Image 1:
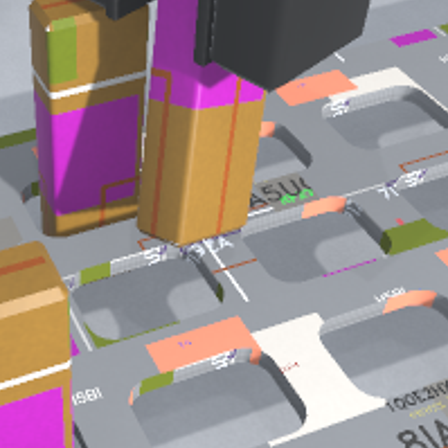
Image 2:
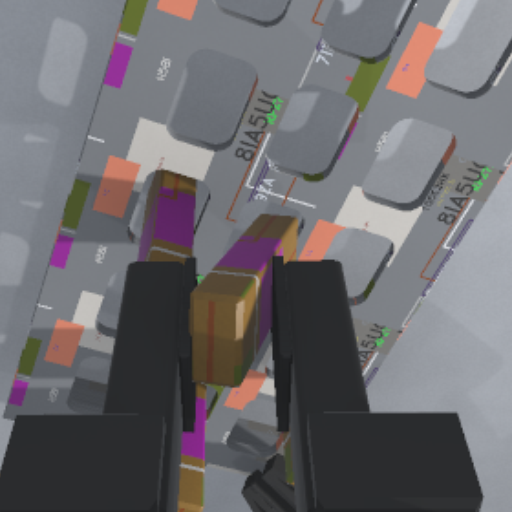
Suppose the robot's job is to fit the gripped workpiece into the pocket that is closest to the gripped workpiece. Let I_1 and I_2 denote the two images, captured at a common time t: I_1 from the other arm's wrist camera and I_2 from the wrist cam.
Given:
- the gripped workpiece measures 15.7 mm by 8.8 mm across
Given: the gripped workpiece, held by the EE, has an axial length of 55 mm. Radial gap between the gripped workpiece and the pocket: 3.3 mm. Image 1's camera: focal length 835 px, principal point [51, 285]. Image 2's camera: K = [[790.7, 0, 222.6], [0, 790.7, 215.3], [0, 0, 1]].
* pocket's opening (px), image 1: [145, 289]
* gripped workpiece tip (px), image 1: [191, 231]
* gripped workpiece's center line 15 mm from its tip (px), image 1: [203, 130]
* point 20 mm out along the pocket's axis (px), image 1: [152, 191]
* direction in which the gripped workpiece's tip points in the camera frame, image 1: [-0.05, 0.91, 0.40]
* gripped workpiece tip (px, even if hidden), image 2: [277, 248]
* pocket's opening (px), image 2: [261, 241]
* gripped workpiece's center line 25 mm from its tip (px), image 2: [253, 283]
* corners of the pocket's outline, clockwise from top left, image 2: [248, 194], [310, 213], [274, 285], [215, 268]
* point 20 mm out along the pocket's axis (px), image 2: [265, 294]
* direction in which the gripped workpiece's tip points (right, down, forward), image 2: [0.25, -0.23, 0.94]
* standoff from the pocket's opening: 10.8 mm
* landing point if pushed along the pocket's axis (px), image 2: [274, 221]
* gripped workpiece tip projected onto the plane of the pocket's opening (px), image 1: [185, 281]

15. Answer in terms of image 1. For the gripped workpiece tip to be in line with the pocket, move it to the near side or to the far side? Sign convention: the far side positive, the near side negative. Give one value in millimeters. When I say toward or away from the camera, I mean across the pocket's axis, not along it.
-2.5

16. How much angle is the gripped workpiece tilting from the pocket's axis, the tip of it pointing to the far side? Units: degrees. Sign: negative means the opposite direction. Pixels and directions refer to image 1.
-24

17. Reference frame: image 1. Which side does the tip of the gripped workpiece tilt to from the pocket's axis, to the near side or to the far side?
near side

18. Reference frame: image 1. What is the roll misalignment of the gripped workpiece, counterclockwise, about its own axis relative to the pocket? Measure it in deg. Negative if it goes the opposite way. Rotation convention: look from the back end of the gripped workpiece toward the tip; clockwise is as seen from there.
21

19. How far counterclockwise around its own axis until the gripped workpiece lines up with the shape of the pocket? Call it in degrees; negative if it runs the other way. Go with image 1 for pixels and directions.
-21

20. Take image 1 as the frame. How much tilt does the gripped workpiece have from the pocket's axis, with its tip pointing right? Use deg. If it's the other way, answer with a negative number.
-1

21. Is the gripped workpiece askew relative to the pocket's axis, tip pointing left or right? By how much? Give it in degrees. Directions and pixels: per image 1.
1° left

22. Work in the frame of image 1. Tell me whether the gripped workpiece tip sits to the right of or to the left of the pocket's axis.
right

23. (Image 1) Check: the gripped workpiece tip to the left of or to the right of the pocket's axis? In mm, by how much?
6.0 mm right

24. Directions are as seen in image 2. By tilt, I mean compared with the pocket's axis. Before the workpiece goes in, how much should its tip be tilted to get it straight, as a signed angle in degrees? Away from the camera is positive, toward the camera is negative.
-21°
